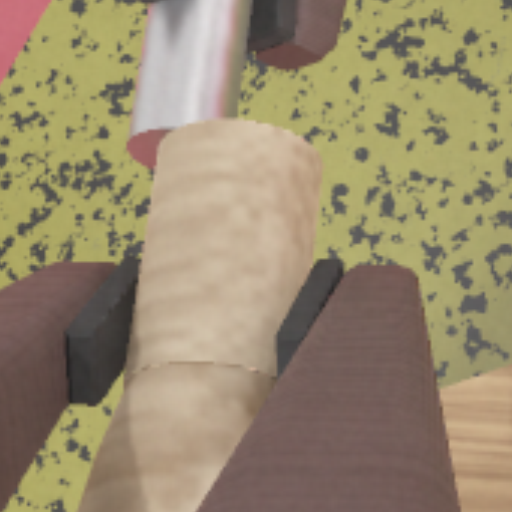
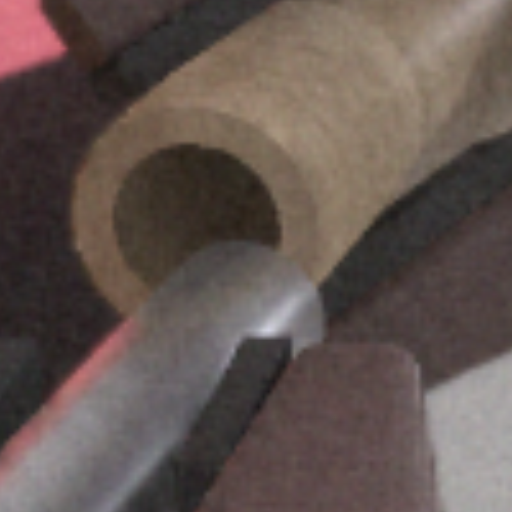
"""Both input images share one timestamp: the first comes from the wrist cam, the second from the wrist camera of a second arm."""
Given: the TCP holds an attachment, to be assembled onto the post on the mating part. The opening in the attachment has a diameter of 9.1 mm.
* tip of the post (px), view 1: [179, 152]
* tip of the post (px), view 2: [243, 319]
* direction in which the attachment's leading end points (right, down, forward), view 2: [-0.08, 0.28, -0.96]
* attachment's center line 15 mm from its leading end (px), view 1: [220, 317]
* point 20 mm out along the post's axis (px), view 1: [147, 369]
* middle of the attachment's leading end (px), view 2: [196, 226]
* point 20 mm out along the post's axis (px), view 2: [341, 208]
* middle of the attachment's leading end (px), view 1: [241, 155]
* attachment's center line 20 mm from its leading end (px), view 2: [299, 122]

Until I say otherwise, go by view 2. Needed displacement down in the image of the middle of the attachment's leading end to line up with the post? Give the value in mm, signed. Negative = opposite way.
5.0

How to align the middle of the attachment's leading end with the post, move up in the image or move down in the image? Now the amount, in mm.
5.0 mm down
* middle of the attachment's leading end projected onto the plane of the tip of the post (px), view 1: [242, 150]
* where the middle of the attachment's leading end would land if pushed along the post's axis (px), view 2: [193, 229]
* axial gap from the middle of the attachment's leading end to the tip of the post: 0.5 mm

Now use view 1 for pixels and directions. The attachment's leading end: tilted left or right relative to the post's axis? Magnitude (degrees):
0°
